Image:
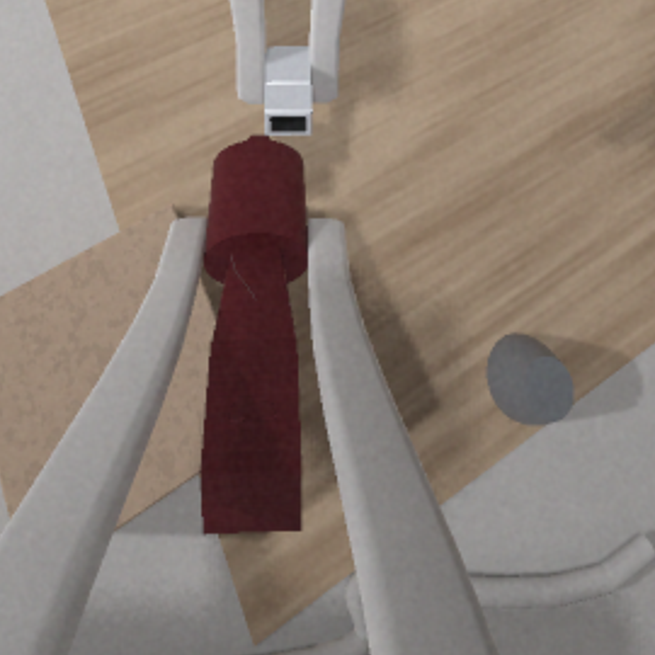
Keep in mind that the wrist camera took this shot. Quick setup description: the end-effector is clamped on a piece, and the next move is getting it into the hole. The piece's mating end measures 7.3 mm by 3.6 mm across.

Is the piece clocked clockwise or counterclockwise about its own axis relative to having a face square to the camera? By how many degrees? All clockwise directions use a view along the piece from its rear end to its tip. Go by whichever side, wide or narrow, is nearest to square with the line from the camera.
counterclockwise, 2°
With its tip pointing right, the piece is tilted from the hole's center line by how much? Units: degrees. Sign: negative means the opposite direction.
-1
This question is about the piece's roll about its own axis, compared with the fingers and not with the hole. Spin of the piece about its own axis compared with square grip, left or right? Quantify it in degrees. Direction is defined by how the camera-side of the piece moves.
0°
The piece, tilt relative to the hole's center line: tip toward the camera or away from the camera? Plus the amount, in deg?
0°
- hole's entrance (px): (288, 124)
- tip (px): (259, 138)
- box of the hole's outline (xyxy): [269, 115, 306, 132]
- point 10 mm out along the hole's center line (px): (288, 158)
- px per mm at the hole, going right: 4.7
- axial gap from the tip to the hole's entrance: 2 mm
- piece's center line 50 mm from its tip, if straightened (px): (247, 378)
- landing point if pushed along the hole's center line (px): (259, 133)
